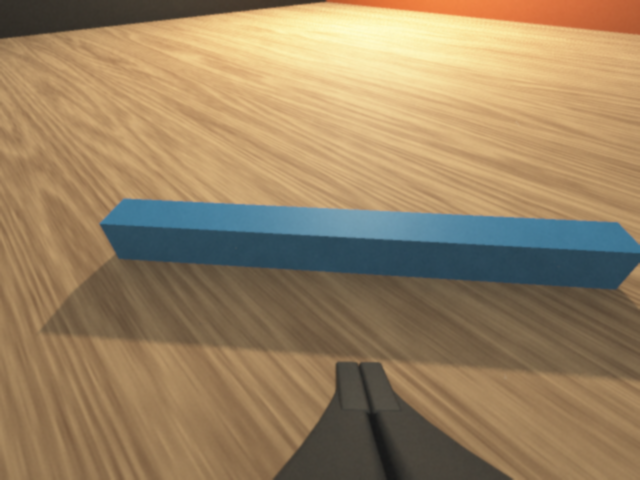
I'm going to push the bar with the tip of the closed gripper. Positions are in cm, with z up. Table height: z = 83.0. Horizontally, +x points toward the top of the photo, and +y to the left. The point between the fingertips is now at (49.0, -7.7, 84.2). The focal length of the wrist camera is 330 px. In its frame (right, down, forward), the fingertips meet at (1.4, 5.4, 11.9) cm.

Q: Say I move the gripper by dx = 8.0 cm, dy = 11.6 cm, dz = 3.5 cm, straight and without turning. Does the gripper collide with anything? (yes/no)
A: no
